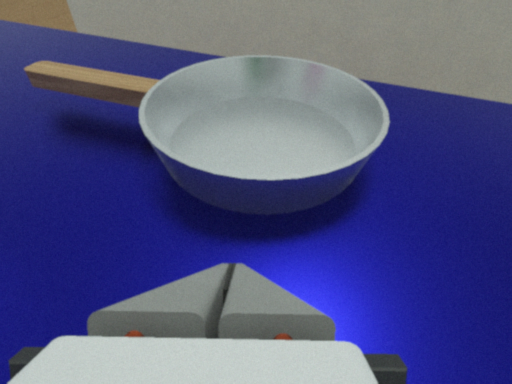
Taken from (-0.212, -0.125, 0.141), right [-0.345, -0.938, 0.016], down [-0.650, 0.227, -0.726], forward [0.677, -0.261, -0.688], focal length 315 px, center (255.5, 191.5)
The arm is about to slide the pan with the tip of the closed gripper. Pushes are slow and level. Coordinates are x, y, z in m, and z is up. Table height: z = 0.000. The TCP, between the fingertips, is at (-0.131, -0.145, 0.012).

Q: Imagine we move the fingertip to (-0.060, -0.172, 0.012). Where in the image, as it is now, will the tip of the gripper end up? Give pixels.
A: (240, 167)

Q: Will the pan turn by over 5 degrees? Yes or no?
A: No
